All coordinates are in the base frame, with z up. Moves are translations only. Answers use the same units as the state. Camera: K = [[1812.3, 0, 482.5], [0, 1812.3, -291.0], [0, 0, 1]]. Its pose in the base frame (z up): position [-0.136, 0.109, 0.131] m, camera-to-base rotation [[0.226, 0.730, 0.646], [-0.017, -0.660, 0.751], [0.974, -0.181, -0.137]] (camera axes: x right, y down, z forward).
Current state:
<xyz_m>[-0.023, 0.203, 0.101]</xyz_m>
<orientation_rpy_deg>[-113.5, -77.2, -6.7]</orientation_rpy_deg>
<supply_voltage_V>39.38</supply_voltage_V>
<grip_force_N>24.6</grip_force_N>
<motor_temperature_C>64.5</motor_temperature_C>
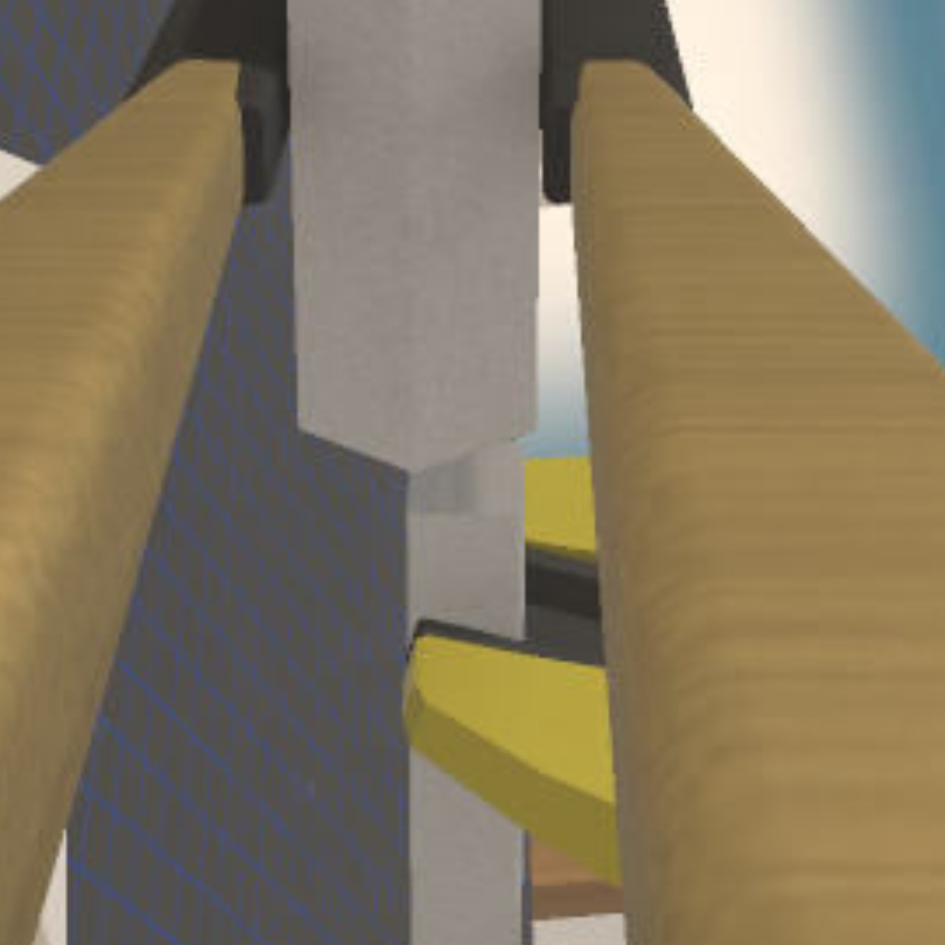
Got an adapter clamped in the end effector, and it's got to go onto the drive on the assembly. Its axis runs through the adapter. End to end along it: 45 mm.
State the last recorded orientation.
[-113.5, -77.2, -6.7]

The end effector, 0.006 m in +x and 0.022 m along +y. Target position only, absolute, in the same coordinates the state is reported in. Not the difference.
[-0.017, 0.225, 0.101]
